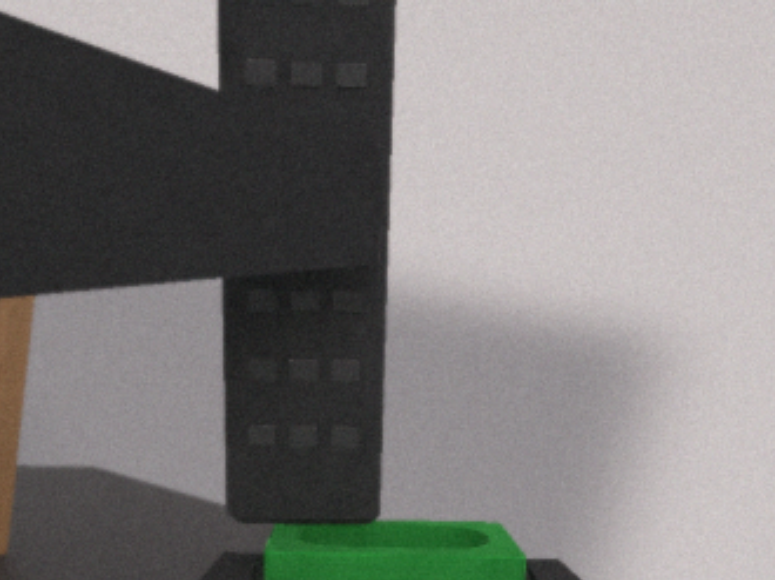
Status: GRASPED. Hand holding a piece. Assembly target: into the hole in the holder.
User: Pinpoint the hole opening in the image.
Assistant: [392, 535]
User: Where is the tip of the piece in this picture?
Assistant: [303, 518]
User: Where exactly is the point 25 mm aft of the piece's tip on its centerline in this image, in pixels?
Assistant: [304, 390]
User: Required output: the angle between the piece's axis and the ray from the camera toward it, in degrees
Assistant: 78
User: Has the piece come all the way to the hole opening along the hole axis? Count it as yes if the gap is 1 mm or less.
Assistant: yes
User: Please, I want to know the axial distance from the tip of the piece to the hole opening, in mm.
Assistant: 0.2
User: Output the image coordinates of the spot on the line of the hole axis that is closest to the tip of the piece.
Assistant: [392, 534]
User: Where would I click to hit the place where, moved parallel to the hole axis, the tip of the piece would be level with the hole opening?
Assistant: [303, 519]
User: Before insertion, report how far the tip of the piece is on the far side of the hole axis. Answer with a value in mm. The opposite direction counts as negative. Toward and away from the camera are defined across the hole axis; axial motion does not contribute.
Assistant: 12.3
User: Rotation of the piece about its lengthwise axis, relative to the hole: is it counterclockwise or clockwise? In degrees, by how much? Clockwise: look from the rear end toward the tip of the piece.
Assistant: 3° counterclockwise
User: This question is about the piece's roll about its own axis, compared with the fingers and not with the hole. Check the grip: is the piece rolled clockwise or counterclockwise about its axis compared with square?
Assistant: clockwise
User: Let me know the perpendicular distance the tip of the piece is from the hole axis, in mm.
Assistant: 21.0
